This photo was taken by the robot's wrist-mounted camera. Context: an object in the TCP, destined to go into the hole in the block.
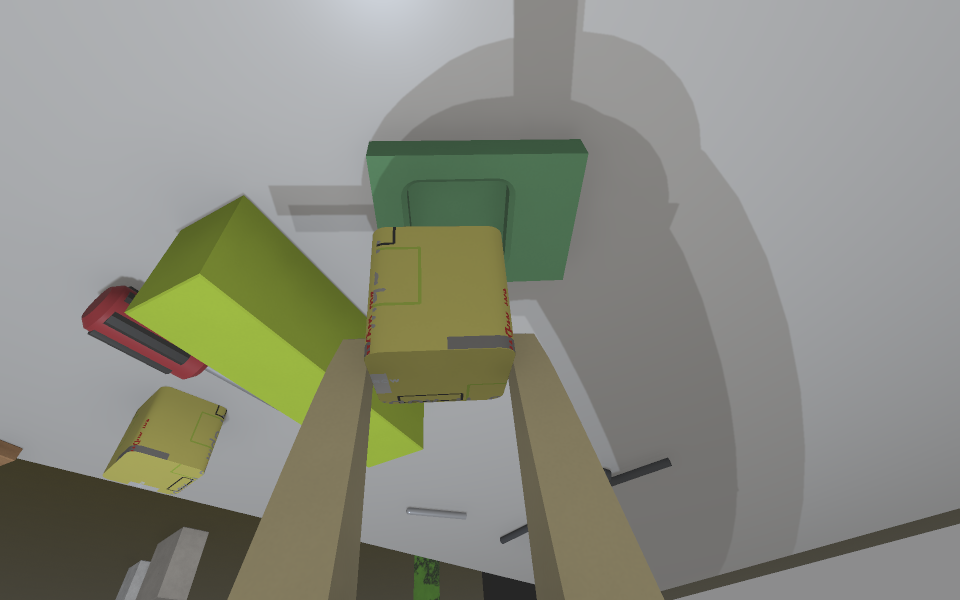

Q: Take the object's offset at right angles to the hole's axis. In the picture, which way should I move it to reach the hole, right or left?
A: right
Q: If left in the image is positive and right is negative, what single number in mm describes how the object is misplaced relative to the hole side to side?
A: +7.8 mm
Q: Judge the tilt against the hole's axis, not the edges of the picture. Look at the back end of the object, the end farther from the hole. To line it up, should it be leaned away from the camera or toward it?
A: Toward it
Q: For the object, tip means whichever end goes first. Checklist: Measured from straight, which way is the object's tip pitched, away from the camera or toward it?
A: The tip is pitched 15° toward the camera.
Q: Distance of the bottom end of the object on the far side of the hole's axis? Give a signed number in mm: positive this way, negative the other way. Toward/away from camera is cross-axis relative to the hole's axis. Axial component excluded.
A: -10.6
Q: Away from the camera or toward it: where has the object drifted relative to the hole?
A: Toward it
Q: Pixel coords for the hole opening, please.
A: [459, 228]
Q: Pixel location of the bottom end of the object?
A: [438, 265]
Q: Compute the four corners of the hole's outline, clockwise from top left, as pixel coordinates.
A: [405, 185], [511, 183], [504, 265], [413, 268]
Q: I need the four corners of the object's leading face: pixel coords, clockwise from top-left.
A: [370, 226], [503, 225], [491, 295], [385, 297]
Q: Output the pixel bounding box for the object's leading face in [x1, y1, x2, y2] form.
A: [370, 225, 503, 297]
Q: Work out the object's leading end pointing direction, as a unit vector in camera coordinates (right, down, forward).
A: [-0.07, -0.86, 0.51]
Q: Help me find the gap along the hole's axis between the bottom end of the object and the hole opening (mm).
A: 34.6 mm
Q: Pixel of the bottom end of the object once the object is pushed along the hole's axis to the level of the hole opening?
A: [436, 205]
